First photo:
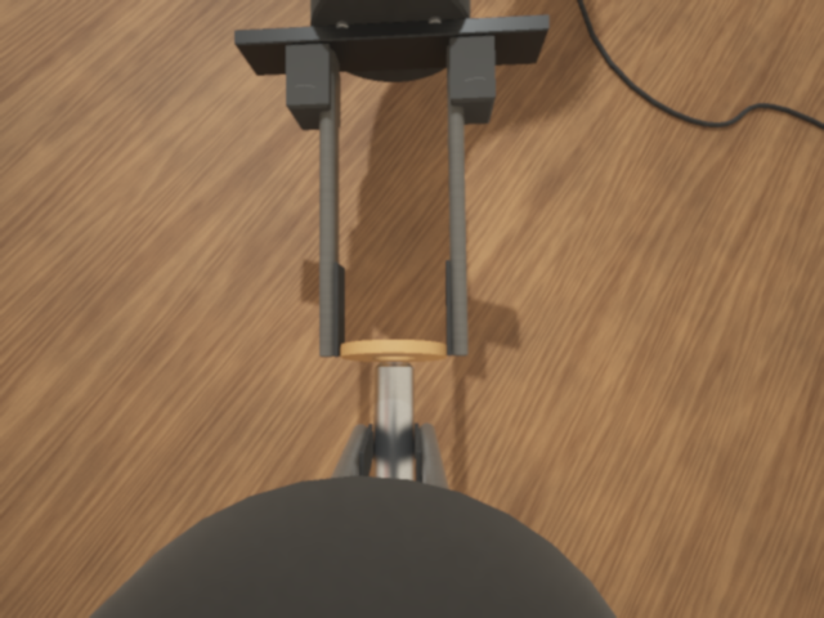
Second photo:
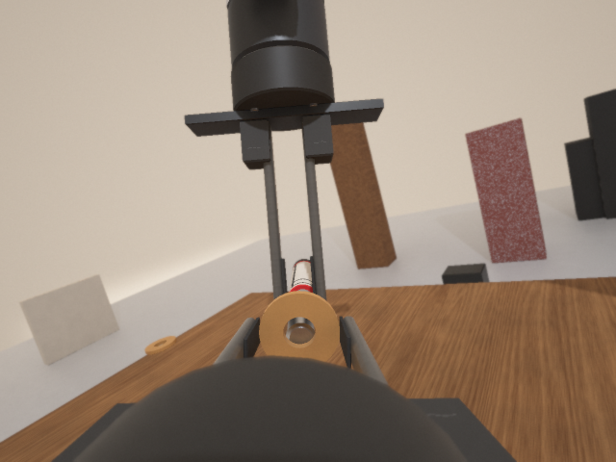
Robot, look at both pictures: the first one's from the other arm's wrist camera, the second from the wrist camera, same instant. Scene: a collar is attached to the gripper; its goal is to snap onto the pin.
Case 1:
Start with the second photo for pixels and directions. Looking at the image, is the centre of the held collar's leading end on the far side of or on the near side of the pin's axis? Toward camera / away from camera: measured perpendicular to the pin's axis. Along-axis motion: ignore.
Near side
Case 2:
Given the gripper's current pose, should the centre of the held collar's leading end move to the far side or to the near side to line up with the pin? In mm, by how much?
Far side, 6 mm
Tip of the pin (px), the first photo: (394, 363)
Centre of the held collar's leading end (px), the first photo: (394, 358)
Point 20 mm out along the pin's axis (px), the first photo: (394, 311)
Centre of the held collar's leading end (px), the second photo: (299, 328)
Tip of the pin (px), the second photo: (300, 338)
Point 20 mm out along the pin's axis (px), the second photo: (299, 358)
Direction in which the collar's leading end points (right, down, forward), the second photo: [0.00, -0.12, 0.99]
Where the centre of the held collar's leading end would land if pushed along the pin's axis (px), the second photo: (299, 327)
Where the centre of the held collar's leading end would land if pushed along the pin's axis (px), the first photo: (394, 361)
